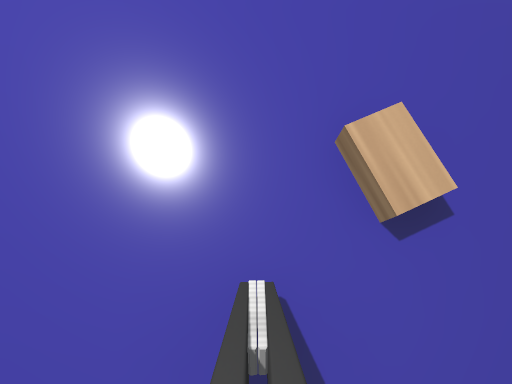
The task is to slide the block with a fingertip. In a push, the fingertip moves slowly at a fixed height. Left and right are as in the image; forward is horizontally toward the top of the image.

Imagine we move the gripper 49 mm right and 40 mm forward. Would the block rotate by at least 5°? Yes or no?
Yes

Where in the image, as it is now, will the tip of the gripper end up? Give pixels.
(395, 173)
